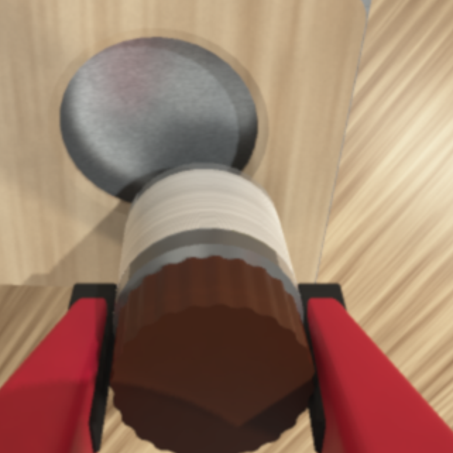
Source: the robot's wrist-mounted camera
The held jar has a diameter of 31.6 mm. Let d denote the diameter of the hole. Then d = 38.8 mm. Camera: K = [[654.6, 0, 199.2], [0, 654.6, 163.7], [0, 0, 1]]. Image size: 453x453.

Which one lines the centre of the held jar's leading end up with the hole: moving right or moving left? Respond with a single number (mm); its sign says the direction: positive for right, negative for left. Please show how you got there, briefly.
Leading end at (201, 226), hole at (158, 132)
Gap along the axis ≈ 2.0 mm
Pushed straight in, it lands at (202, 220)
Its miss has a component of 48.3 px right
Scale that way ≈ 4.93 px/mm
Offset = 48.3 / 4.93 = 9.8 mm
Answer: -9.8
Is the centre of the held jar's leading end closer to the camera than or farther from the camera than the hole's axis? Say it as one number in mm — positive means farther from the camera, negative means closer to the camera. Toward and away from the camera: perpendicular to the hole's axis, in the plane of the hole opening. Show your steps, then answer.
Leading end at (201, 226), hole at (158, 132)
Gap along the axis ≈ 2.0 mm
Pushed straight in, it lands at (202, 220)
Its miss has a component of 85.1 px farther from the camera
Scale that way ≈ 4.08 px/mm
Offset = 85.1 / 4.08 = 20.9 mm
Answer: 20.9
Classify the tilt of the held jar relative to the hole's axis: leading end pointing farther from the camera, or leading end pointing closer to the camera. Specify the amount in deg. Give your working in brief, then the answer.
Leading end at (201, 226)
30 mm back along its center line: (208, 318)
If it were straight, that would be at (201, 336)
The difference has a component of 16.6 px closer to the camera
At about 4.17 px/mm, that's 16.6 / 4.17 = 4.0 mm
Its rear end leans asin(4.0 / 30) = 8° that way, so its leading end points farther from the camera
Answer: 8 degrees farther
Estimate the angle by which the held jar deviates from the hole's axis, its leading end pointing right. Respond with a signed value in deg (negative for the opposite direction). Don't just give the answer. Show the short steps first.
Leading end at (201, 226)
30 mm back along its center line: (208, 318)
If it were straight, that would be at (201, 336)
The difference has a component of 5.6 px right
At about 5.91 px/mm, that's 5.6 / 5.91 = 0.9 mm
Its rear end leans asin(0.9 / 30) = 2° that way, so its leading end points left
Answer: -2
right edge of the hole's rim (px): (257, 138)
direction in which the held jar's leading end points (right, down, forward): [-0.03, -0.43, 0.90]
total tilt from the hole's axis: 8 degrees
